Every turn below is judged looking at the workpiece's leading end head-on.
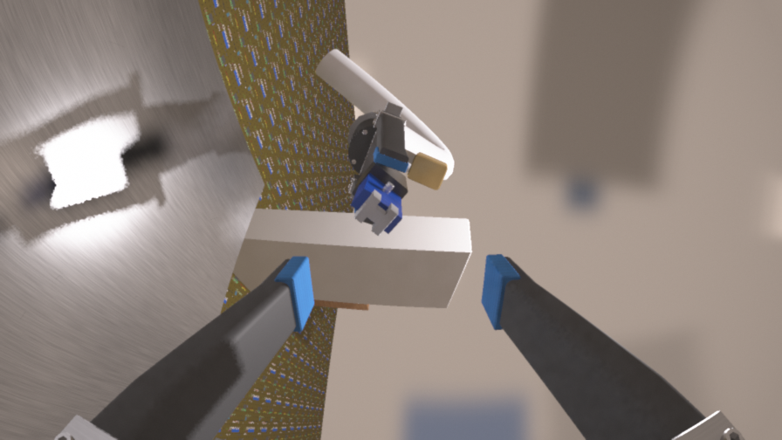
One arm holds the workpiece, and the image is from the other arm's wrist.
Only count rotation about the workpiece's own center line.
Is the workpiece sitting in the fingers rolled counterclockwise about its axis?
no
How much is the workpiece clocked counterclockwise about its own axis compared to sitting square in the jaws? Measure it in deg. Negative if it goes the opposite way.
-18
